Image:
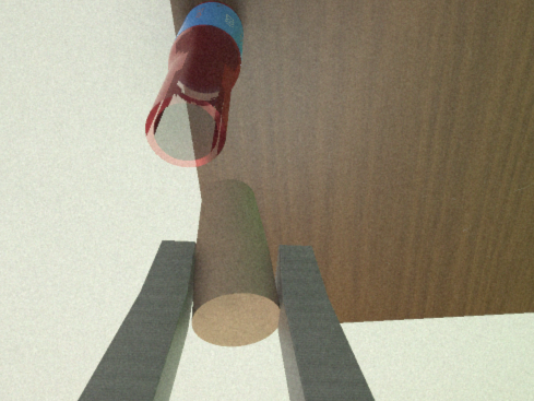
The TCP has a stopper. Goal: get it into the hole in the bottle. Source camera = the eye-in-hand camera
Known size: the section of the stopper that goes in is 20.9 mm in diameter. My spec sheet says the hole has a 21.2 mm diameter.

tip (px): (228, 199)
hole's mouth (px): (185, 132)
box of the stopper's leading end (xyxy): [201, 179, 254, 218]
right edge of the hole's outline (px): (218, 138)
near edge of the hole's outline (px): (189, 103)
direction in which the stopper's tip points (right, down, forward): [-0.10, -0.60, 0.80]
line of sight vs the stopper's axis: 42.1°
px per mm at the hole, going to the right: 3.1
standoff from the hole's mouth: 12.8 mm
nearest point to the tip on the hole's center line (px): (180, 152)
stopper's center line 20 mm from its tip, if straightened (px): (225, 240)

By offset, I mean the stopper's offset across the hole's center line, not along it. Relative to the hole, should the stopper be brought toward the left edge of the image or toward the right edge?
It should be brought toward the left edge.

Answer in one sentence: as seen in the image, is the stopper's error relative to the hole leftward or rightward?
Its error is rightward.

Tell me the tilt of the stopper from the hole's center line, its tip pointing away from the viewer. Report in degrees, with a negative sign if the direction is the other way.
-5.7

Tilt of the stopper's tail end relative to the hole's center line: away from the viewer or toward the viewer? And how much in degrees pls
5.7° away

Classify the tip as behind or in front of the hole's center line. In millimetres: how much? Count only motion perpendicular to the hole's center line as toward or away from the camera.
14.7 mm behind

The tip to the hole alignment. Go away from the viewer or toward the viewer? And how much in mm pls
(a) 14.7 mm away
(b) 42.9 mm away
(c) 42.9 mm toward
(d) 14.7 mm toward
d

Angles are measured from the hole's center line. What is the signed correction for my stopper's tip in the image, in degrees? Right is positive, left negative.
6.4°

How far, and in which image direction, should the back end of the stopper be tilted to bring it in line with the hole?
6.4° to the left
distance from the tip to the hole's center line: 22.5 mm
